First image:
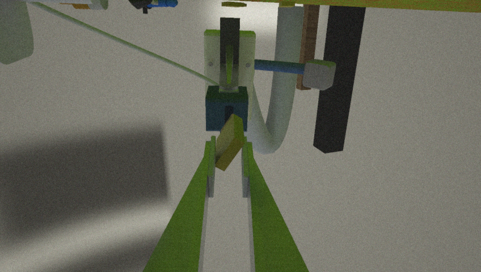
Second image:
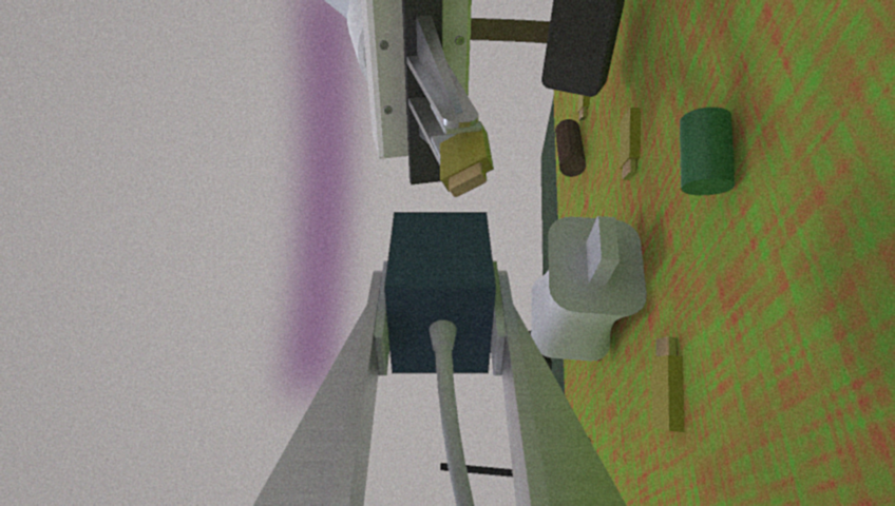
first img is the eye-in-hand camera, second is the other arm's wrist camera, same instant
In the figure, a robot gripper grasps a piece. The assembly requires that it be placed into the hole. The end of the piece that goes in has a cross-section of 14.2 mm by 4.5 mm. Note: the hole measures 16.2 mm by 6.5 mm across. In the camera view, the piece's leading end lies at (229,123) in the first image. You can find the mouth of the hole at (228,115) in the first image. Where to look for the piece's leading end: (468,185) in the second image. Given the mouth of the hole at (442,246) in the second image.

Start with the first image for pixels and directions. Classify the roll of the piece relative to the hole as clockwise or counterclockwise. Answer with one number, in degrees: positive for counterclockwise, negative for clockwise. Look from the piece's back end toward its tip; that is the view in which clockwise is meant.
-30.7
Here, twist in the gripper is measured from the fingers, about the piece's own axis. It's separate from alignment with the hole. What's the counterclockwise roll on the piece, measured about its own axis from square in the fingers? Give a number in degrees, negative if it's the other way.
-30.7
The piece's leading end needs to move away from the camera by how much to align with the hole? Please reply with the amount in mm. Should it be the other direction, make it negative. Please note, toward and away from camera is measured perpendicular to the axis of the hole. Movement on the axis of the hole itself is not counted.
9
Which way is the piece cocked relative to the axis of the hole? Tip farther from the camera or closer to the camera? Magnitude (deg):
closer, 0.6 degrees
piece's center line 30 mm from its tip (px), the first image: (229,147)
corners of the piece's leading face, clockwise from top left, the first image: (232,113), (238,116), (226,133), (220,130)
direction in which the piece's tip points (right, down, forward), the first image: [-0.03, -0.46, 0.89]
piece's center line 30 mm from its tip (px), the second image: (464,147)
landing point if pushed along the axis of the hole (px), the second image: (472,245)
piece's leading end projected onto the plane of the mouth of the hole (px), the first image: (229,104)
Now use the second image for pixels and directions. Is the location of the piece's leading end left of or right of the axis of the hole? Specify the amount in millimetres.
right, 9 mm
